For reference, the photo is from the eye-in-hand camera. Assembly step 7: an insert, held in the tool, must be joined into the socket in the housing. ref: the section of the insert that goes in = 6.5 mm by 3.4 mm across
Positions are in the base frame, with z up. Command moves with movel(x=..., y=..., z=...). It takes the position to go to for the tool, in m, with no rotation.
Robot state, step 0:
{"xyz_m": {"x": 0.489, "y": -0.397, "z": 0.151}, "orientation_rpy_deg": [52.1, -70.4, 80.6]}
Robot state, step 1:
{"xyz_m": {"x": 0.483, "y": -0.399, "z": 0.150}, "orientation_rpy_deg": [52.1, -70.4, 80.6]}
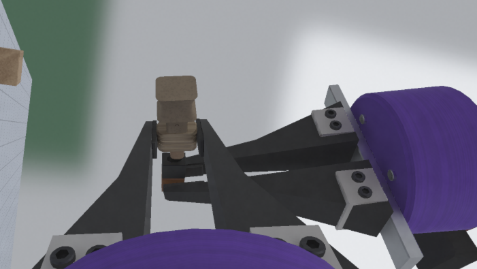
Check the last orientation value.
[52.1, -70.4, 80.6]
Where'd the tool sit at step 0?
{"x": 0.489, "y": -0.397, "z": 0.151}
